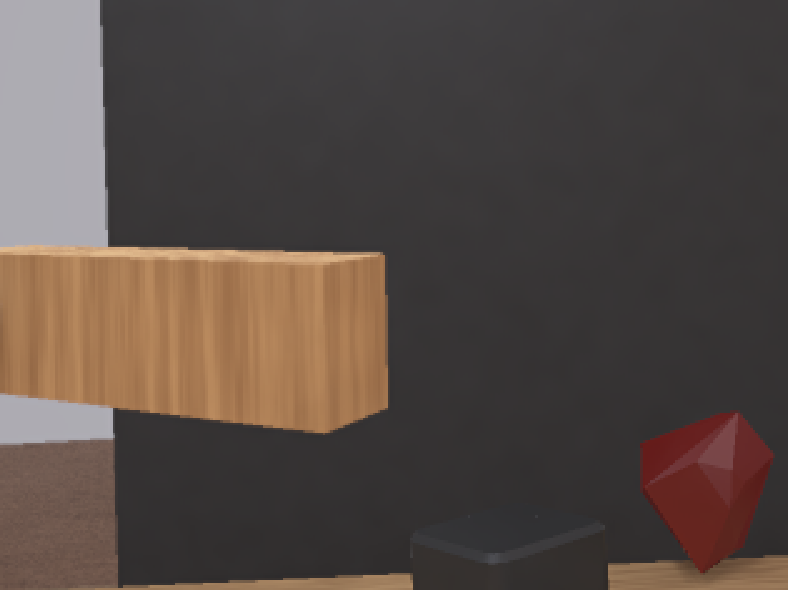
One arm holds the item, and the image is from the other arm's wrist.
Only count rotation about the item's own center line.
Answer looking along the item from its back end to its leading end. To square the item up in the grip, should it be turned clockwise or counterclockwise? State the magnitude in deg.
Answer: 4 degrees counterclockwise
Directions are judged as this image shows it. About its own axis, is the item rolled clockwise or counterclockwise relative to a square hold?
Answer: Counterclockwise
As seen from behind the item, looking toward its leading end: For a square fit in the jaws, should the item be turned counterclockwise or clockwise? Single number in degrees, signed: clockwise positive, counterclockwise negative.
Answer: -4
